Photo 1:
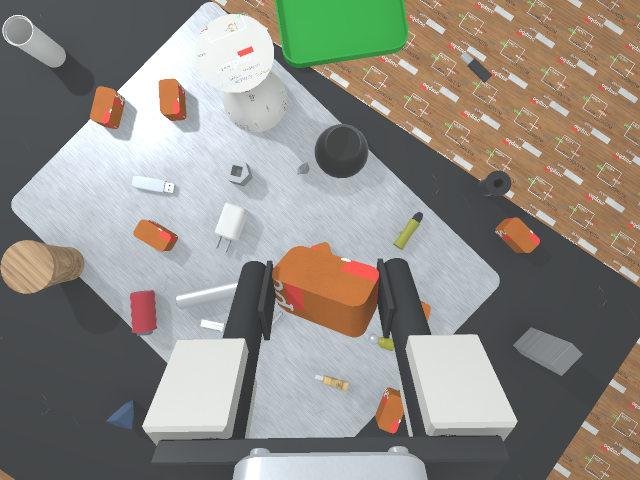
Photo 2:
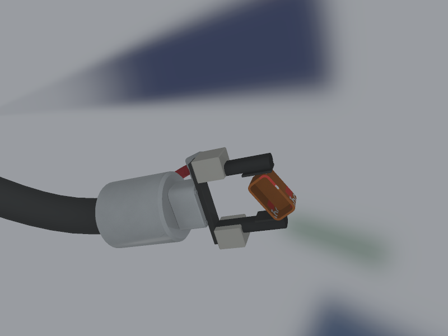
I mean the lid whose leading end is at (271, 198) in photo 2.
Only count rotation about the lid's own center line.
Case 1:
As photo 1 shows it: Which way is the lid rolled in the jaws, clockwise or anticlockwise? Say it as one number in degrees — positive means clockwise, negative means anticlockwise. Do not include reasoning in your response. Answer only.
27.8
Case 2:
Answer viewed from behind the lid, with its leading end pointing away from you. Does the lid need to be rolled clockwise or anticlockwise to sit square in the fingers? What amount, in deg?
27.8° anticlockwise
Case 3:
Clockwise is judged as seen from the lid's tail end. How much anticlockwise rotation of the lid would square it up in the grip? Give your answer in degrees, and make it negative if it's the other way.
27.8
